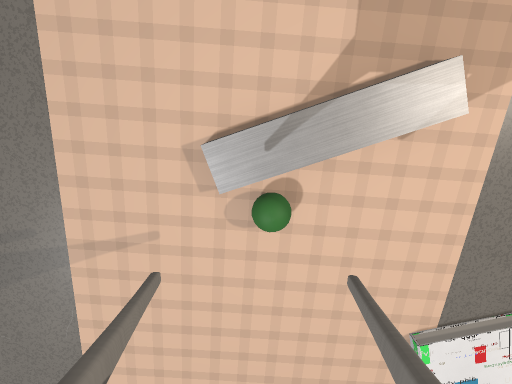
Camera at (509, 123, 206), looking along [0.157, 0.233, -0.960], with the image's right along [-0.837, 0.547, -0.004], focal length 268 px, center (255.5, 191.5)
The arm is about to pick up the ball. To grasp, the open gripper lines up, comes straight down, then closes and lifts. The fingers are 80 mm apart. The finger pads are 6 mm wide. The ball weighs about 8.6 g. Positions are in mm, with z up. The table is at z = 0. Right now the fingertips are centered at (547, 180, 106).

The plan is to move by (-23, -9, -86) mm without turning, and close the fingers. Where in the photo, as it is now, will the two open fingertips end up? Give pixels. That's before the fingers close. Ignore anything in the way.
(219, 182) and (331, 184)

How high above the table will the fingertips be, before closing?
21 mm

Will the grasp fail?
Yes
